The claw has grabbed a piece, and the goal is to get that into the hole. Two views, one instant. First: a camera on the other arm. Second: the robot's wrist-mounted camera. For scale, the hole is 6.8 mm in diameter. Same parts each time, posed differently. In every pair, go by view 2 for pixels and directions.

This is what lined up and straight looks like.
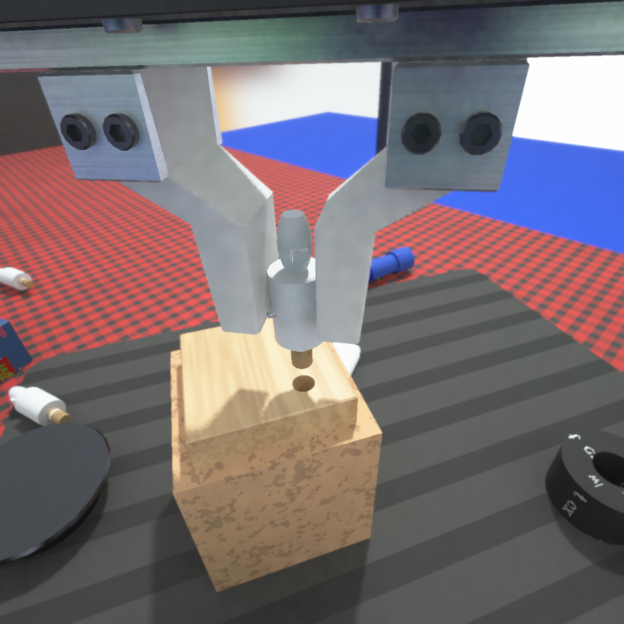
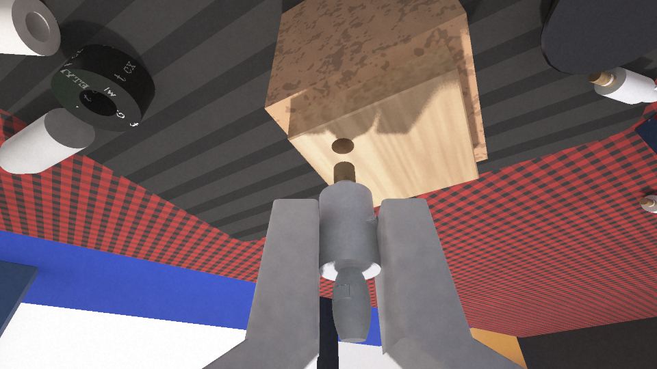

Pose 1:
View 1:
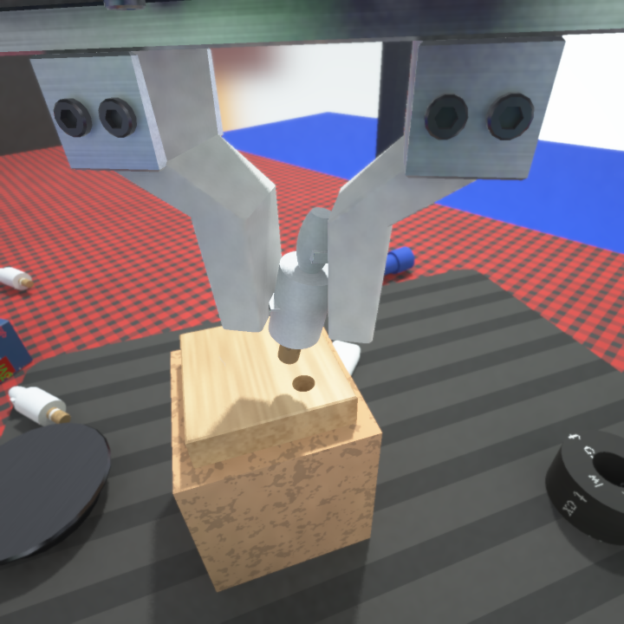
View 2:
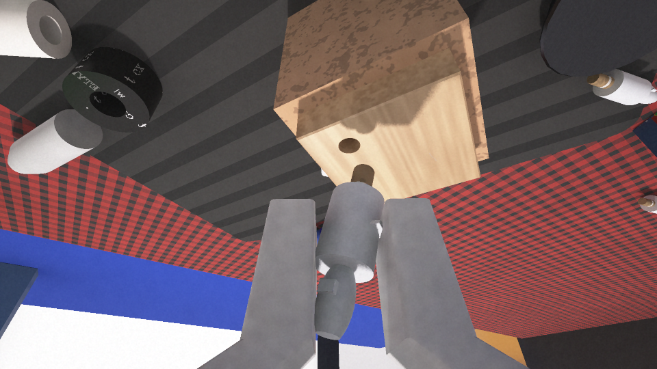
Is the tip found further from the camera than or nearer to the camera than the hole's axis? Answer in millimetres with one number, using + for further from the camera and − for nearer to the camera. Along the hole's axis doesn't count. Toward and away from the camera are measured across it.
-1.0

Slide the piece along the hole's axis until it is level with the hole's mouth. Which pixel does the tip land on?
(361, 142)

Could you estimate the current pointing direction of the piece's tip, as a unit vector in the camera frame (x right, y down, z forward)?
[0.23, -0.76, 0.61]

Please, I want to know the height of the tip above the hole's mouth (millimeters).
11.3 mm

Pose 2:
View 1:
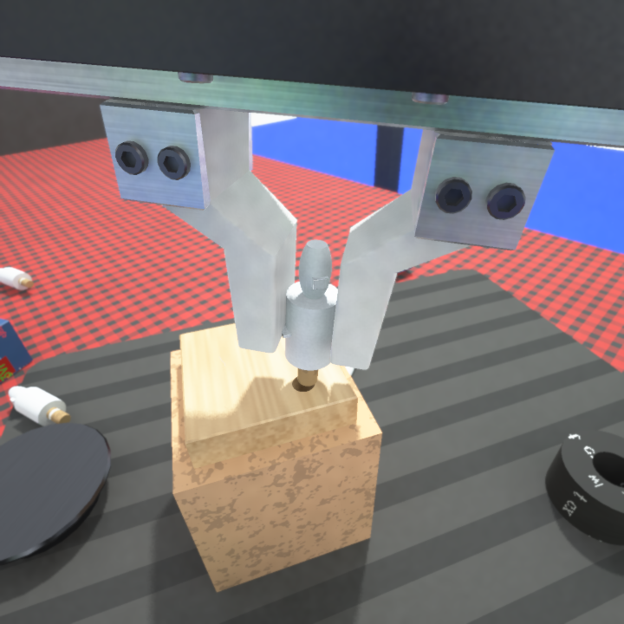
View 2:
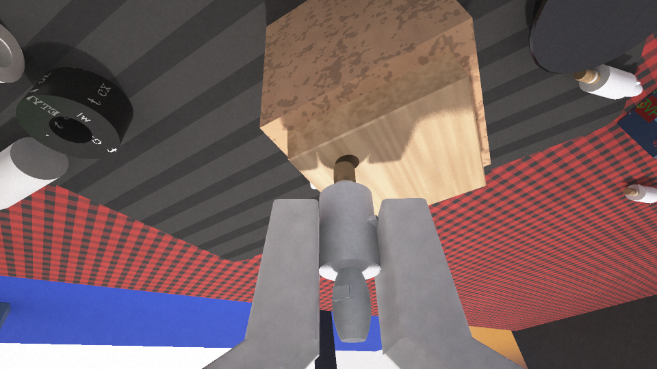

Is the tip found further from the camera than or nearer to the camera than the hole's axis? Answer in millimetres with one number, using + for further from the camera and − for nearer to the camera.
1.0

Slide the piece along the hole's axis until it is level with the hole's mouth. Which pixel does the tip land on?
(343, 166)

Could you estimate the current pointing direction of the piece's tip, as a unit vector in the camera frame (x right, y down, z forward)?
[-0.01, -0.80, 0.60]

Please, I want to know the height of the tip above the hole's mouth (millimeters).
0.6 mm

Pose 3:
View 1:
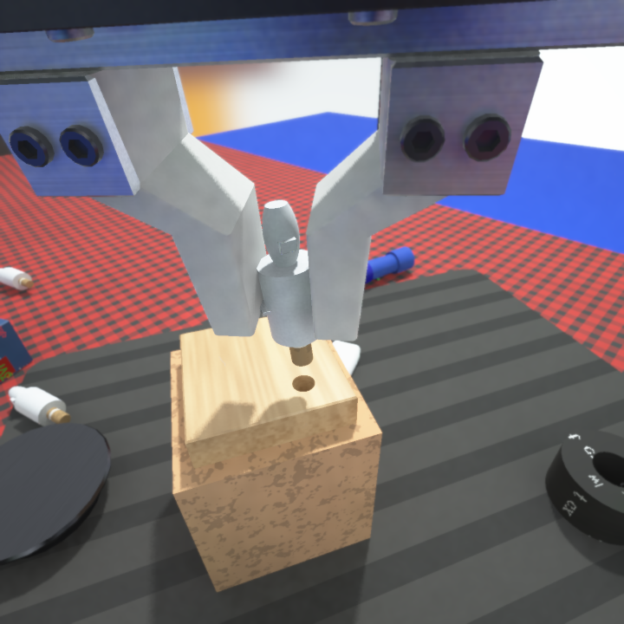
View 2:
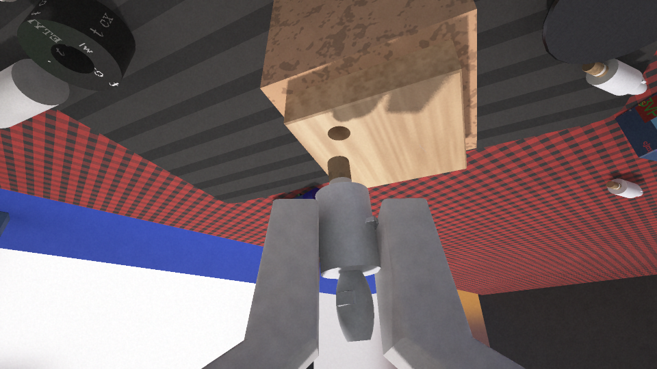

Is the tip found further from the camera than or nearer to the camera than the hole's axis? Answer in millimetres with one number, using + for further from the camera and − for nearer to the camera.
-1.9

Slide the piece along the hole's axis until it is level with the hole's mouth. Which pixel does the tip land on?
(337, 129)

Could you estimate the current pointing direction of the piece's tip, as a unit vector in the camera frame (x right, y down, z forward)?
[-0.08, -0.88, 0.47]

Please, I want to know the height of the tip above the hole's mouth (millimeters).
11.2 mm

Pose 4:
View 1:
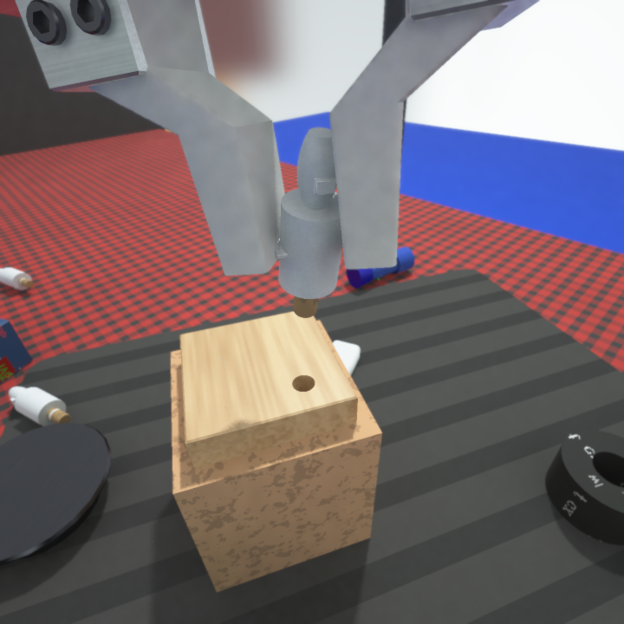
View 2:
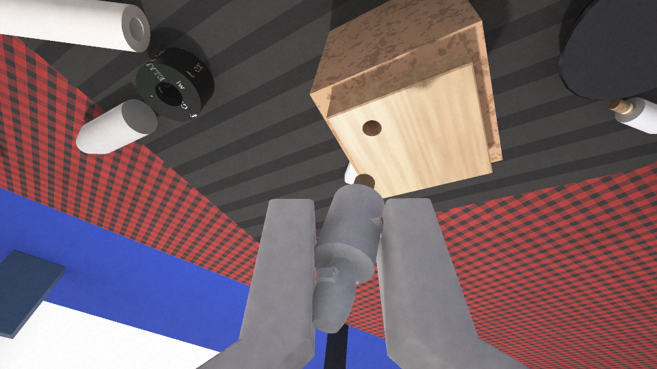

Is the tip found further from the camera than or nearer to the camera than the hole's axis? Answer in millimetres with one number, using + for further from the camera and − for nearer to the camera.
-0.3

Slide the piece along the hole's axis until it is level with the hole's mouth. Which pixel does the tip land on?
(367, 127)

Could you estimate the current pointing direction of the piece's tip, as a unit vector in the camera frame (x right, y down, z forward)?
[0.26, -0.60, 0.75]

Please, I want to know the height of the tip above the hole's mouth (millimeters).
26.6 mm

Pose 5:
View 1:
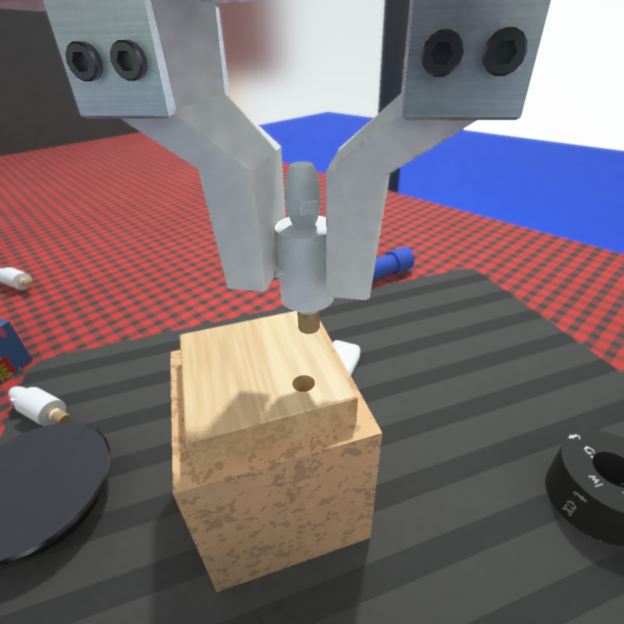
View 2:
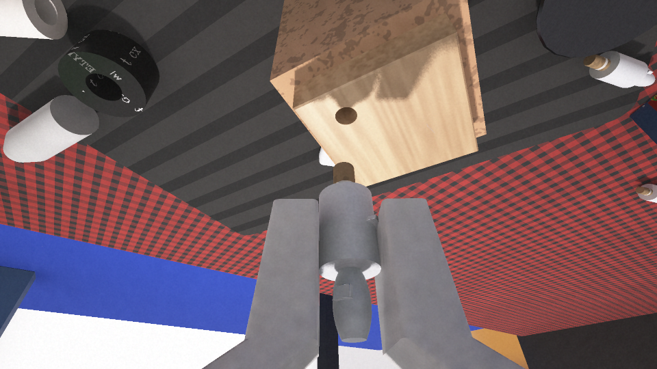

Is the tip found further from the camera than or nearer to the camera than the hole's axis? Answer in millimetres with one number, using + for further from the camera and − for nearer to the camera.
3.9

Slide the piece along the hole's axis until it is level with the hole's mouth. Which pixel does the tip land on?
(340, 126)

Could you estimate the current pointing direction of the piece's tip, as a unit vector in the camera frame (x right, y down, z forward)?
[-0.02, -0.79, 0.61]

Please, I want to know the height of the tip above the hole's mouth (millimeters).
17.6 mm
